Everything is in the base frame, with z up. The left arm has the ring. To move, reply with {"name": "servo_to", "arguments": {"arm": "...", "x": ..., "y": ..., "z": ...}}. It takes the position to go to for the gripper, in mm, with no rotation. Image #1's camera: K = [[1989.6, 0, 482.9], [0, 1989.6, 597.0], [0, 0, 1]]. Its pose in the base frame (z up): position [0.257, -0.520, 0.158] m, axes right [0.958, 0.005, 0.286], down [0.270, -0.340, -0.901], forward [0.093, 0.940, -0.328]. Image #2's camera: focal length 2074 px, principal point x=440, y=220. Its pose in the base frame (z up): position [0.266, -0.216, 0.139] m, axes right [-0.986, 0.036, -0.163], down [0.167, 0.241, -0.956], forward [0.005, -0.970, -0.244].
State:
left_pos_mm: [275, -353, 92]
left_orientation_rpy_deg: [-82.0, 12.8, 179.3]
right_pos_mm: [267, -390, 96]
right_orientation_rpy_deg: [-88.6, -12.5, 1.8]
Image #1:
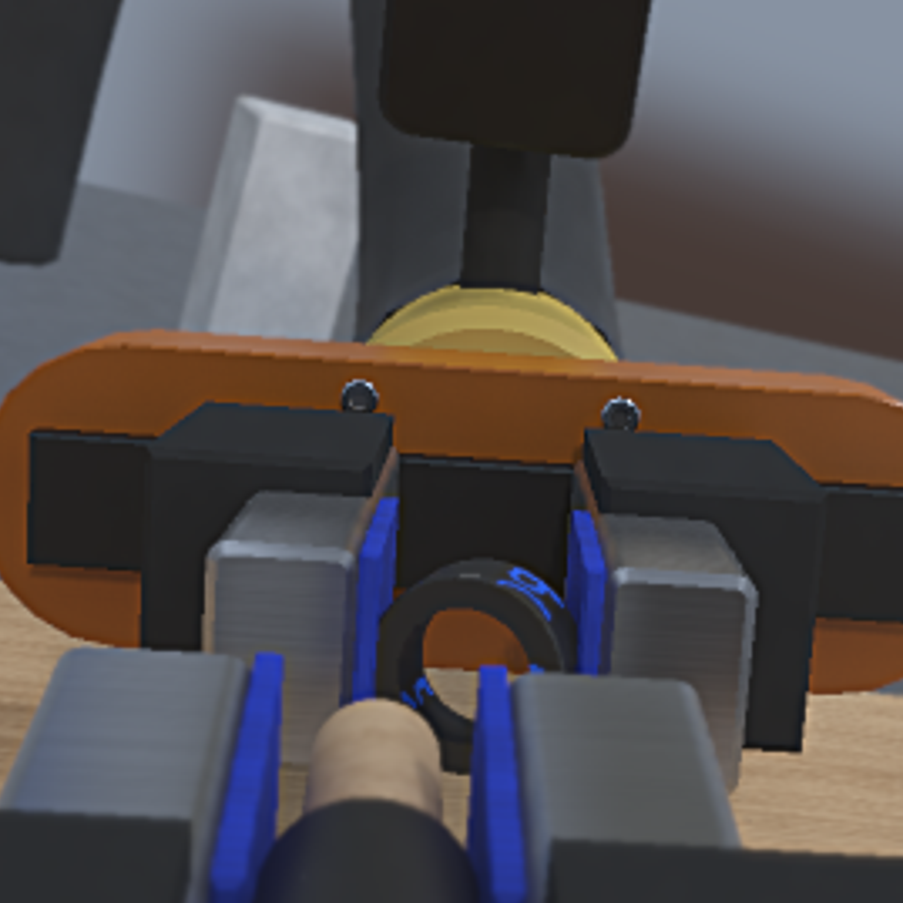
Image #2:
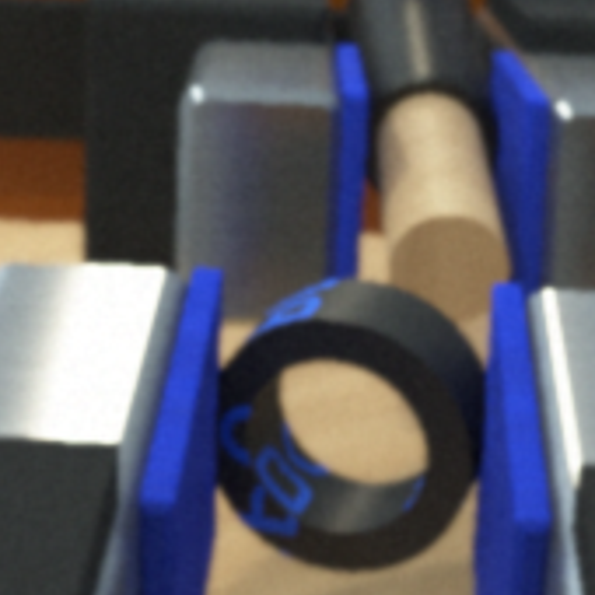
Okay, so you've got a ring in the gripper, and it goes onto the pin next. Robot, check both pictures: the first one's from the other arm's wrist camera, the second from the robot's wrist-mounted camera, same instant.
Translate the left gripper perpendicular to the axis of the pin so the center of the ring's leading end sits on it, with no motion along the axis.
{"name": "servo_to", "arguments": {"arm": "left", "x": 268, "y": -353, "z": 90}}
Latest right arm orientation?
[-88.6, -12.5, 1.8]
